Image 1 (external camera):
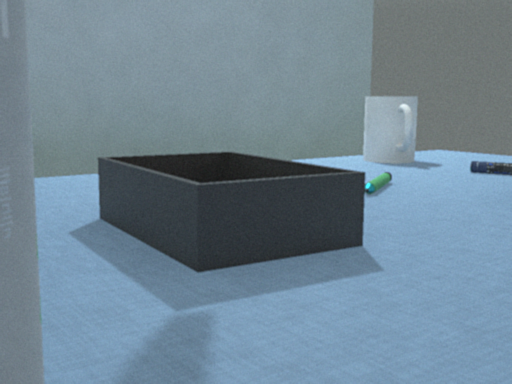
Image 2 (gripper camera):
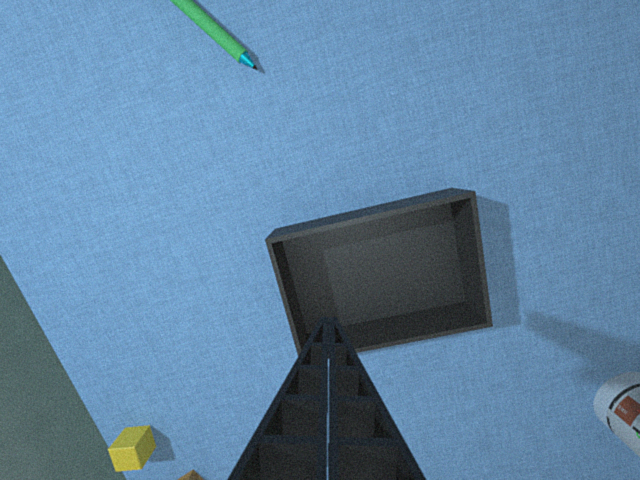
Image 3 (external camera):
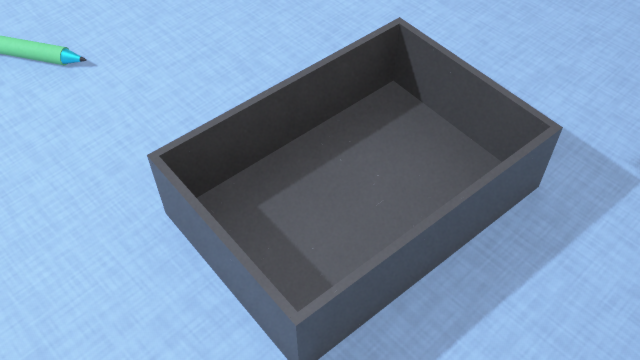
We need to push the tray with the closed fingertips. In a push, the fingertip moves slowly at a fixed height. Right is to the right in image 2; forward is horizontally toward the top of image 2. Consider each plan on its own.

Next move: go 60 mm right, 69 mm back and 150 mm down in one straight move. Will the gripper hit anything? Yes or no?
Yes

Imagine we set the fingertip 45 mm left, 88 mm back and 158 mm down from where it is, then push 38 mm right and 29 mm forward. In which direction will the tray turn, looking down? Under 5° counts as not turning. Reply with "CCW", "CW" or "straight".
straight

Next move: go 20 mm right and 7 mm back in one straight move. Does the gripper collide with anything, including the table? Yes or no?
No

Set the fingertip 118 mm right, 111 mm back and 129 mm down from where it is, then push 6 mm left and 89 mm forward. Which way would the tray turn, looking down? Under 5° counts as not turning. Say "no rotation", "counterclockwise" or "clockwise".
counterclockwise

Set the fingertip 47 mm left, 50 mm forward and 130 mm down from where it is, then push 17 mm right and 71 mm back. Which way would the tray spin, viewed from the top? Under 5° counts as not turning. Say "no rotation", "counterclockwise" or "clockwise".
counterclockwise

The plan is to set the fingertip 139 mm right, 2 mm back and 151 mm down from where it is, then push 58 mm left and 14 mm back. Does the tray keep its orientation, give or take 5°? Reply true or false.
true

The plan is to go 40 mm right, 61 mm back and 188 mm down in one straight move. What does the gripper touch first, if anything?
The tray

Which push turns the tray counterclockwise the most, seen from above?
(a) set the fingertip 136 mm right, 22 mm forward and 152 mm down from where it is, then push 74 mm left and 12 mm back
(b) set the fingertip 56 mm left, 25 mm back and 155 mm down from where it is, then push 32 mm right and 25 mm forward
(a)
